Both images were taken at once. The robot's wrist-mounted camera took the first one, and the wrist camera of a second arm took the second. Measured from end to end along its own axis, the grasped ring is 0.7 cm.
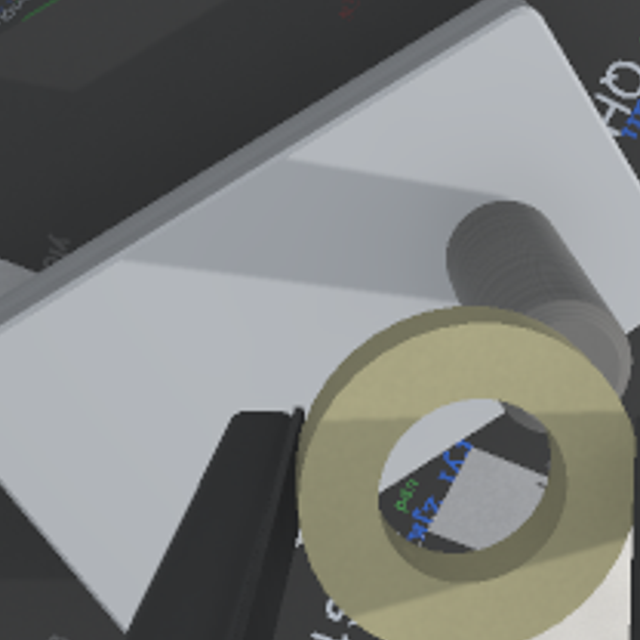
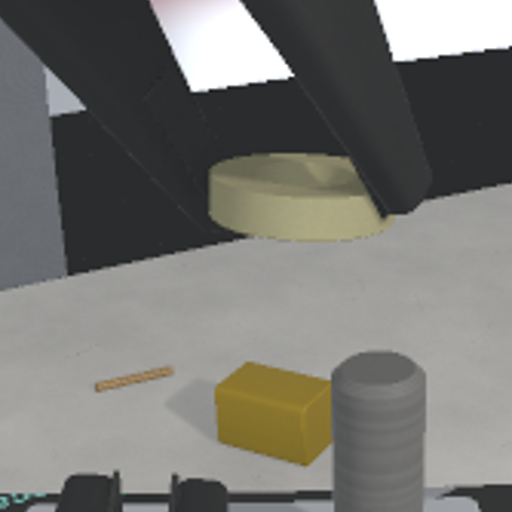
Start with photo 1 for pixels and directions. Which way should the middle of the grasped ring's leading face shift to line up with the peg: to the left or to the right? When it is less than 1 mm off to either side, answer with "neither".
right
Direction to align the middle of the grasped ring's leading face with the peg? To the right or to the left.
right
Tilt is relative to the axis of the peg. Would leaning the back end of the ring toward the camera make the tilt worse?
Yes
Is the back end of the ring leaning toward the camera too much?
Yes
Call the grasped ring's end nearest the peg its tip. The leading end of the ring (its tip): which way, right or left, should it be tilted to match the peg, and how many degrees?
Right, 4°
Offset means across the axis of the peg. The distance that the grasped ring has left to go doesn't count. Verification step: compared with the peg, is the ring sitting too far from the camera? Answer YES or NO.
NO
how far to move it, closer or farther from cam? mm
farther, 7.0 mm
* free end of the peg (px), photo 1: (565, 373)
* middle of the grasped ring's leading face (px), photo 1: (461, 465)
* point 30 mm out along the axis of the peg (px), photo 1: (626, 488)
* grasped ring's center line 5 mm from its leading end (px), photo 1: (470, 483)
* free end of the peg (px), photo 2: (378, 367)
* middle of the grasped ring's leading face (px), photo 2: (302, 215)
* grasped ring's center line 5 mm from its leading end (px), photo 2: (303, 187)
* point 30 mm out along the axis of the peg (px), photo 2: (376, 203)
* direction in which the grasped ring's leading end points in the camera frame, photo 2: [-0.04, 0.95, 0.32]
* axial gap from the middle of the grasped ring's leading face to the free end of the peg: 25.0 mm
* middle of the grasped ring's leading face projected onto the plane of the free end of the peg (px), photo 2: (306, 346)
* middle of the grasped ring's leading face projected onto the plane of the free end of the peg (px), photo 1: (432, 370)
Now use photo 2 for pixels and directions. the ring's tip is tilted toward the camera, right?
yes
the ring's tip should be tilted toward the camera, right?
no
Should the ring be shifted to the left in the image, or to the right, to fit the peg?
It should be shifted to the right.
